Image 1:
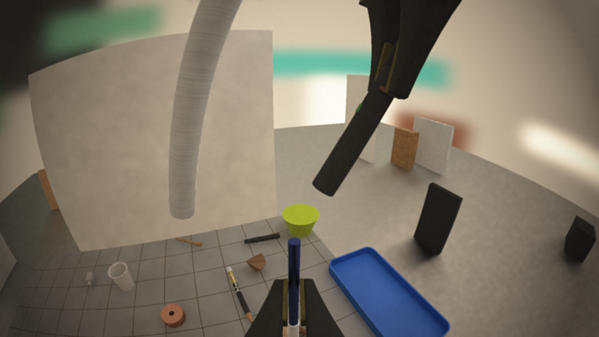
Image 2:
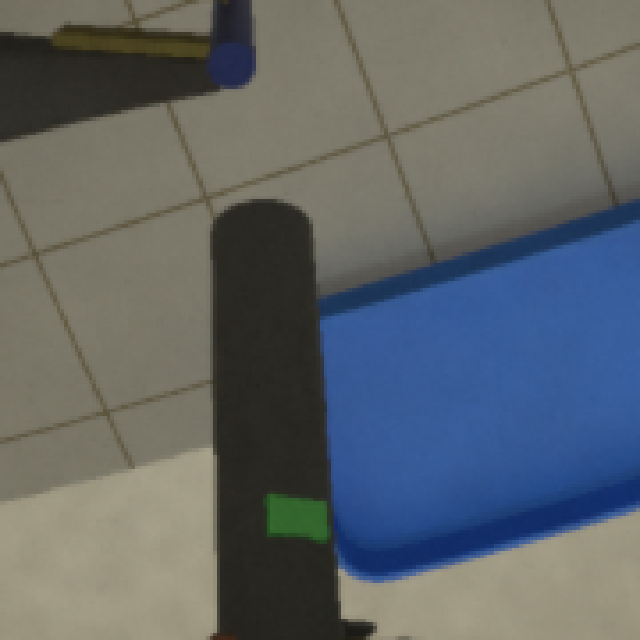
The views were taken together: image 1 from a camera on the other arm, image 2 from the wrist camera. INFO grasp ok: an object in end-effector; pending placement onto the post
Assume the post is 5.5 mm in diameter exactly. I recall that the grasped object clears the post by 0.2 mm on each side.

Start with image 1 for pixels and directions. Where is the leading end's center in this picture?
(322,189)
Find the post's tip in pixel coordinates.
(294,241)
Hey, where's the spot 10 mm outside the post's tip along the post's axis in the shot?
(294,221)
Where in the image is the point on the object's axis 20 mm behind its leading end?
(349,147)
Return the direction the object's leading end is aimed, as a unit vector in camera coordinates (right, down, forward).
[-0.51, 0.83, 0.22]
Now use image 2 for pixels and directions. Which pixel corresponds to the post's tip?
(231,66)
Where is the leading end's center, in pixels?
(261,230)
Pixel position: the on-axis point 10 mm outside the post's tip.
(231,88)
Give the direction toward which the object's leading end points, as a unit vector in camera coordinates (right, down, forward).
[-0.05, -0.63, 0.77]
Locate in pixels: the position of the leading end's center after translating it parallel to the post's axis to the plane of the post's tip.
(258,159)
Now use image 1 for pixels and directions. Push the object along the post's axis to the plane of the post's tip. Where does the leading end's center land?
(319,236)
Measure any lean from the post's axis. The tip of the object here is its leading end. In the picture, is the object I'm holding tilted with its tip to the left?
Yes
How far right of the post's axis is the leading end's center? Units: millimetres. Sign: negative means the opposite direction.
10.8
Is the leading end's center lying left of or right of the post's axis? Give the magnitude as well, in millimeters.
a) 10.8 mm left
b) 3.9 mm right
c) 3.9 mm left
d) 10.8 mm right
d
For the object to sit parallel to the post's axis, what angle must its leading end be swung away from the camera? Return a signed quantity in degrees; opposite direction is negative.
5
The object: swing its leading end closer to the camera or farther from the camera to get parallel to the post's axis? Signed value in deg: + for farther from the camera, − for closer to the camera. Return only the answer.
5
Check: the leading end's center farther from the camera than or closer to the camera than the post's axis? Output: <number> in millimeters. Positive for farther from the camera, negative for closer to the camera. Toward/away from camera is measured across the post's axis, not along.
4.4
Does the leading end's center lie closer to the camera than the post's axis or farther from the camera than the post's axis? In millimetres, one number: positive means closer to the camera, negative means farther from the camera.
-4.4
